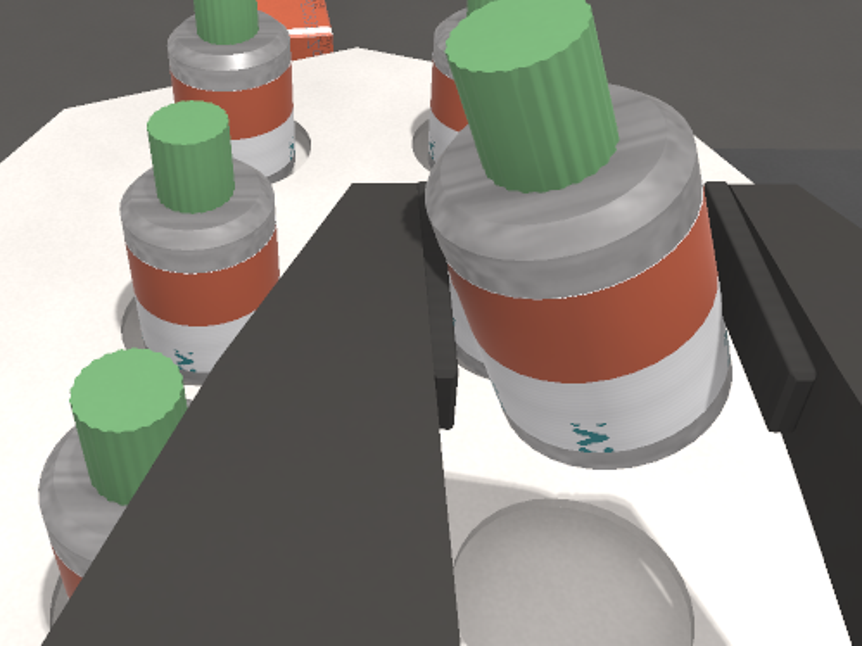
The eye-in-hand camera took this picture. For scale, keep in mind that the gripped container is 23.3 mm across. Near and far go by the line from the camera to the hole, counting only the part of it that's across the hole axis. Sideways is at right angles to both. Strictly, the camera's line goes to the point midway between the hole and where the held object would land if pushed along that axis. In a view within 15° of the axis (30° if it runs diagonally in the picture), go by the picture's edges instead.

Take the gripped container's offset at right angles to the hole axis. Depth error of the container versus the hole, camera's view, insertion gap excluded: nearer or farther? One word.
farther

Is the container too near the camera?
No

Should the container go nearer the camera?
Yes

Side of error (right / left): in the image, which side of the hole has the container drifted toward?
Left

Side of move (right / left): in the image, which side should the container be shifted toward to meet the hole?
Right

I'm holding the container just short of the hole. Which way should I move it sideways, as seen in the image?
Right.

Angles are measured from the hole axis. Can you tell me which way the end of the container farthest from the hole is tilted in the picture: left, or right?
Left

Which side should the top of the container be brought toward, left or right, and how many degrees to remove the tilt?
Right, 18°
